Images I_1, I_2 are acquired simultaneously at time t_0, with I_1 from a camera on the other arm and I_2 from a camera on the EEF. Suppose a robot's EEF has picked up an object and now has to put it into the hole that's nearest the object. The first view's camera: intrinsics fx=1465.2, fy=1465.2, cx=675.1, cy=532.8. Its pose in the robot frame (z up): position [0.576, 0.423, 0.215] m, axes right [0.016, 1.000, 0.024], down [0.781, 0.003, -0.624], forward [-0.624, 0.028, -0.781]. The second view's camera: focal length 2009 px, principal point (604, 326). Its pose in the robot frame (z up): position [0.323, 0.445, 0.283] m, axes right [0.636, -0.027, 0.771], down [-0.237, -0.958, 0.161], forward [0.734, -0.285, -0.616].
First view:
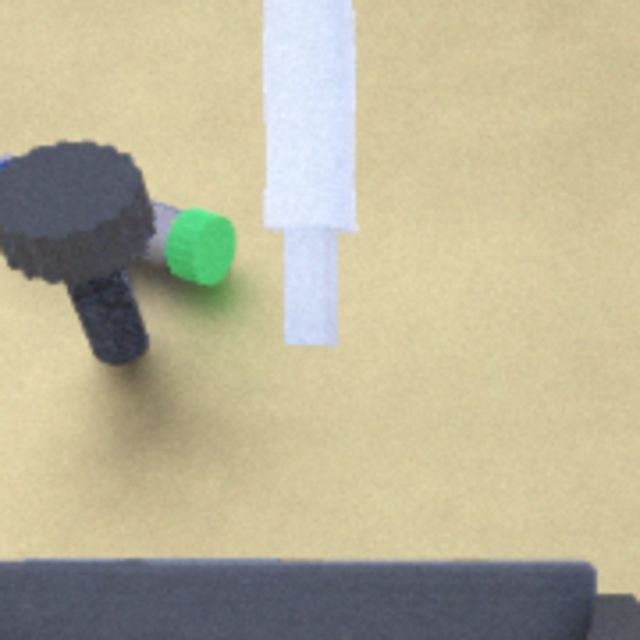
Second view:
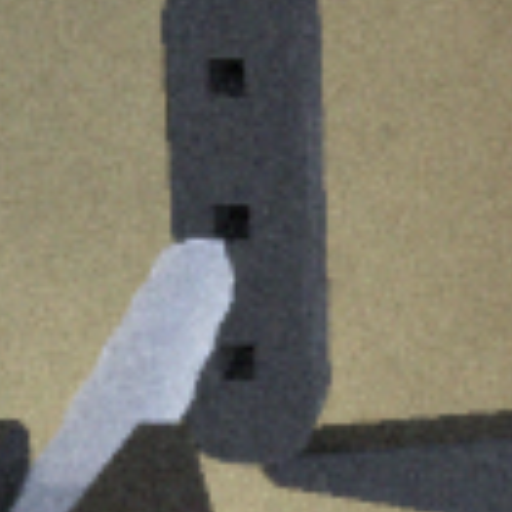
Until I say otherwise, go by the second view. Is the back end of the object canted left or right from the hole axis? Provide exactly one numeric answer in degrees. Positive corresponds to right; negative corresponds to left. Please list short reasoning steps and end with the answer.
Tip at (205, 257)
50 mm back along its center line: (138, 392)
If it were straight, that would be at (94, 398)
The difference has a component of 43.2 px right
At about 11.13 px/mm, that's 43.2 / 11.13 = 3.9 mm
Its back end leans asin(3.9 / 50) = 4° that way, so its tip points left
So: 4

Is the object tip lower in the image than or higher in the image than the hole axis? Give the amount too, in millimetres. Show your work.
Tip at (205, 257), hole at (231, 222)
Gap along the axis ≈ 22.7 mm
Pushed straight in, it lands at (241, 211)
Its miss has a component of 11.3 px toward the top of the picture
Scale that way ≈ 7.84 px/mm
Offset = 11.3 / 7.84 = 1.4 mm
So: Higher, 1.4 mm

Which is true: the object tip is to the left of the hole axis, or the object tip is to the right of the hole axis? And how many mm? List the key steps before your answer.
Tip at (205, 257), hole at (231, 222)
Gap along the axis ≈ 22.7 mm
Pushed straight in, it lands at (241, 211)
Its miss has a component of 10.6 px right
Scale that way ≈ 8.02 px/mm
Offset = 10.6 / 8.02 = 1.3 mm
So: Right, 1.3 mm
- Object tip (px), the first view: (311, 345)
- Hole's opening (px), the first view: (301, 560)
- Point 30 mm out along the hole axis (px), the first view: (301, 277)
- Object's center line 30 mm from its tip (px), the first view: (309, 53)
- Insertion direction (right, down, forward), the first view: [0.00, 1.00, 0.01]
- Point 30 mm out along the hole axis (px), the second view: (181, 286)
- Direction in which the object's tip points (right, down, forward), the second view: [-0.07, -0.27, 0.96]
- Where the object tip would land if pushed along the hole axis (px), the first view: (311, 561)

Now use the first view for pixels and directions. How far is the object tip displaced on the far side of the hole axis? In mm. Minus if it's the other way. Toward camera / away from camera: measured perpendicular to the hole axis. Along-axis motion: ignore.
-1.6

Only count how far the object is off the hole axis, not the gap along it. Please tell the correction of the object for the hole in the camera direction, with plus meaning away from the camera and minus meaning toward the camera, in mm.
+1.6 mm
